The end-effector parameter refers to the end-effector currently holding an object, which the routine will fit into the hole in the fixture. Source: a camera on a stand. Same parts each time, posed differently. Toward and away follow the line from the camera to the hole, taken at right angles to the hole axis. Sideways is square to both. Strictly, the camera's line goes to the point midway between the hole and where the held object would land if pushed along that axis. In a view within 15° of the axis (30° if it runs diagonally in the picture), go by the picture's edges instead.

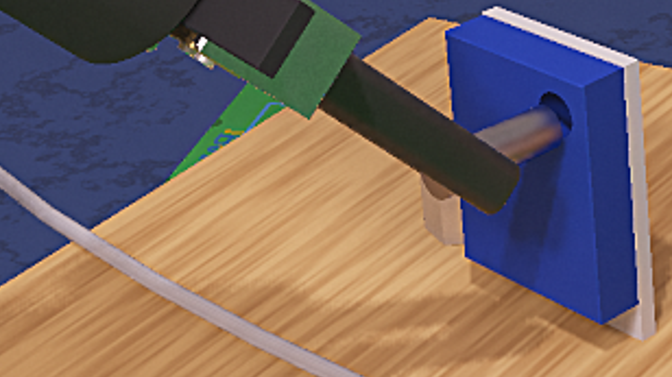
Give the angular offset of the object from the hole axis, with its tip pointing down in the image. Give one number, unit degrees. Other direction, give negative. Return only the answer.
1
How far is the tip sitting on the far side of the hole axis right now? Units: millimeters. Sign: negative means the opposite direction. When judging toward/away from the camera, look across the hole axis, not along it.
3
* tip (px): (547, 126)
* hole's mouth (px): (555, 114)
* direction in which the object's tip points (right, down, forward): [0.75, -0.26, 0.61]

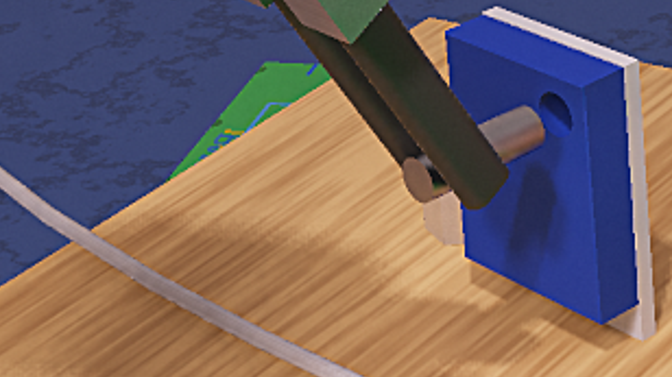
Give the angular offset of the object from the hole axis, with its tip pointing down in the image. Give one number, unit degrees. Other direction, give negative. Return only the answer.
0
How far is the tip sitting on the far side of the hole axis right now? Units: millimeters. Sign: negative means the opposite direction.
0
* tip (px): (528, 127)
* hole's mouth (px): (555, 114)
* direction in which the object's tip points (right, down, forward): [0.73, -0.26, 0.63]
